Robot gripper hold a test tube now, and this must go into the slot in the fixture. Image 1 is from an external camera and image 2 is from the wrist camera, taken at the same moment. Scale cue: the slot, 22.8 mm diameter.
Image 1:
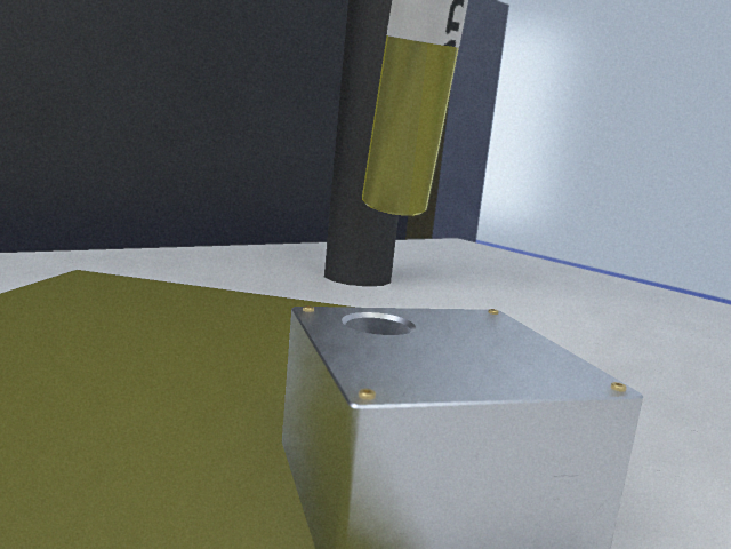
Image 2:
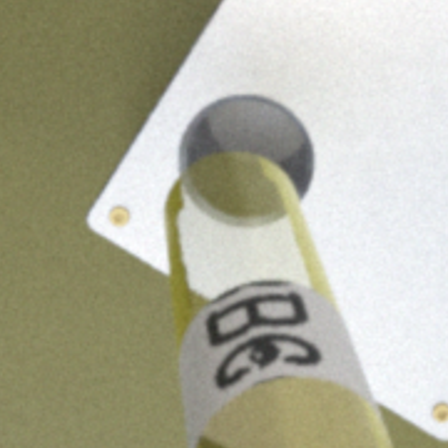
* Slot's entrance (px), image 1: (378, 323)
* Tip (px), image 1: (393, 205)
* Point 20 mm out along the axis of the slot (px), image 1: (384, 266)
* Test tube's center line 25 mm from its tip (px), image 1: (407, 129)
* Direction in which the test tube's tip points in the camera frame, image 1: [-0.15, 0.91, 0.39]
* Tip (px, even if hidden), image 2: (231, 214)
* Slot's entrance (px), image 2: (246, 161)
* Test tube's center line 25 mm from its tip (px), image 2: (246, 276)
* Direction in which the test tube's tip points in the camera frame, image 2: [-0.18, -0.35, 0.92]
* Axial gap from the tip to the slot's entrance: 40.5 mm
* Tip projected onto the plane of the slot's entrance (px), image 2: (247, 157)
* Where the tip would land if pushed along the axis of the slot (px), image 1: (381, 322)
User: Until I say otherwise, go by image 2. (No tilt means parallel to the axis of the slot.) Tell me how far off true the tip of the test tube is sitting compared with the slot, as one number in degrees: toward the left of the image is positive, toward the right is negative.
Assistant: 9°
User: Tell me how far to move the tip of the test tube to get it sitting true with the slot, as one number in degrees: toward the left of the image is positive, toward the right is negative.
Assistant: -9°
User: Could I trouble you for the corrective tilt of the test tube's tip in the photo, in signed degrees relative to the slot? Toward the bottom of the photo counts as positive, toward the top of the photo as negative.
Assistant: +6°
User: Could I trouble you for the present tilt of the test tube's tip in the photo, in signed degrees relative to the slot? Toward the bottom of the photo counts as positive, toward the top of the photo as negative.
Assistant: -6°
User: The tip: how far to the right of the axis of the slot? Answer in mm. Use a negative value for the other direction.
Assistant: +0.3
